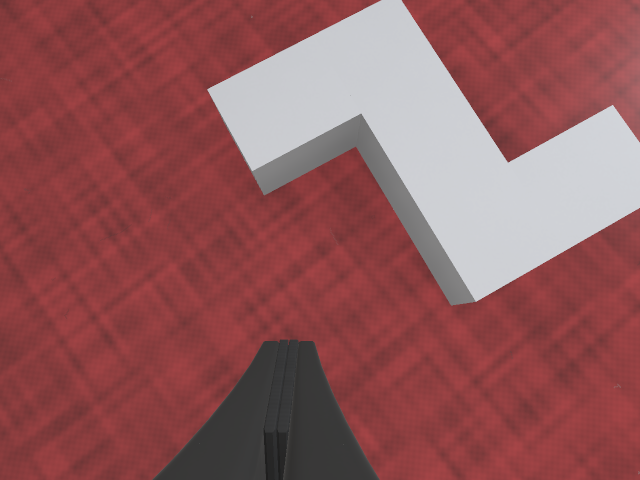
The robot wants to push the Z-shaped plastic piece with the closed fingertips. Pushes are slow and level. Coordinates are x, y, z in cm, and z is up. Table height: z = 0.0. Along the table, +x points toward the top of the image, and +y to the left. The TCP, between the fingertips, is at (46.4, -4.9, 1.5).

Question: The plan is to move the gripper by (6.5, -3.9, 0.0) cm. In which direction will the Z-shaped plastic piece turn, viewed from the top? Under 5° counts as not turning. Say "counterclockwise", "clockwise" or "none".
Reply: none

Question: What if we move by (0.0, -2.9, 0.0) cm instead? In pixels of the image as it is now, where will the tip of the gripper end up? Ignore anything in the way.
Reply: (397, 366)

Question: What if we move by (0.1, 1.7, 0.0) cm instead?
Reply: (225, 363)
